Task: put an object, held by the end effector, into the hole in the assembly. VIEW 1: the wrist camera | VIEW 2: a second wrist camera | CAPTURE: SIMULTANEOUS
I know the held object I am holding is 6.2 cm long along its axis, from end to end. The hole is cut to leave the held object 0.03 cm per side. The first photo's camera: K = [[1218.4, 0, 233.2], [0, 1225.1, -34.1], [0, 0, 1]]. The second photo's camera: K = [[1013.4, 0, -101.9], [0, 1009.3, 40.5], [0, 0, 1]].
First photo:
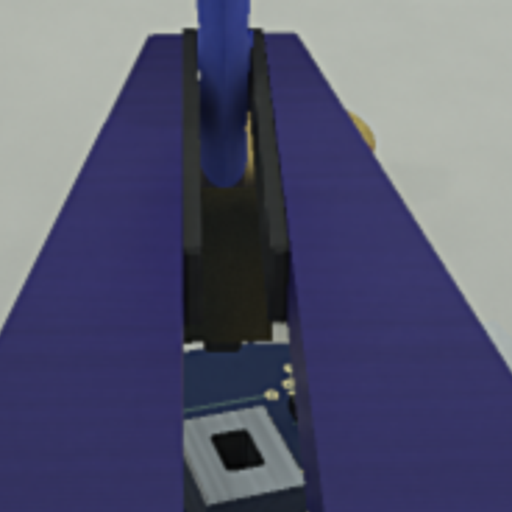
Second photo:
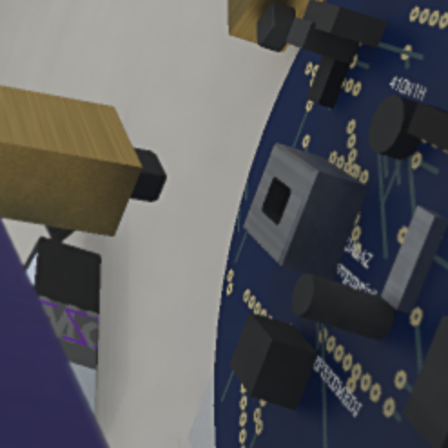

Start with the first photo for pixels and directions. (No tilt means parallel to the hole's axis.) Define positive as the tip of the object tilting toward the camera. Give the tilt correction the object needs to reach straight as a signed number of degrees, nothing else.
9.5
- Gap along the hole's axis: 15 mm
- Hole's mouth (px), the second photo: (276, 200)
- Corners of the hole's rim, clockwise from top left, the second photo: (273, 175), (292, 190), (278, 227), (260, 210)
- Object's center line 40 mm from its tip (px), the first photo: (223, 32)
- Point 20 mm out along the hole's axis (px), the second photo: (125, 153)
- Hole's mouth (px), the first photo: (237, 449)
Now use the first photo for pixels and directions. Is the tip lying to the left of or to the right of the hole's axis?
Left
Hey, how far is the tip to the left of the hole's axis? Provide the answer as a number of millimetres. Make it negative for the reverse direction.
3
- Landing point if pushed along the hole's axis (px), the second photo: (265, 211)
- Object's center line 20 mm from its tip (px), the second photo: (7, 150)
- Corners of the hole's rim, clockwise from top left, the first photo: (208, 435), (246, 427), (267, 465), (227, 473)
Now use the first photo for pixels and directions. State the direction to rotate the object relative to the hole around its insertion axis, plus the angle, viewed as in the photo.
counterclockwise, 17.3°
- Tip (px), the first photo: (221, 335)
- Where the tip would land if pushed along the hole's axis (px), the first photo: (215, 442)
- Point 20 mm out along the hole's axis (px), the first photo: (247, 301)
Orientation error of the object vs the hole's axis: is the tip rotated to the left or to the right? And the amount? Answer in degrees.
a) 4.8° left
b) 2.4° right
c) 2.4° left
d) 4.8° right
b
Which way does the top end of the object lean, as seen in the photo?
Left
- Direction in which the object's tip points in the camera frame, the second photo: [0.97, 0.19, 0.14]
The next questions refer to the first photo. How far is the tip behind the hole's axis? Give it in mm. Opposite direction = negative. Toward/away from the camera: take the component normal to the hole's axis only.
1
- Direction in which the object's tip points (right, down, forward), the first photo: [-0.01, 0.89, 0.45]
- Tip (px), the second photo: (156, 177)
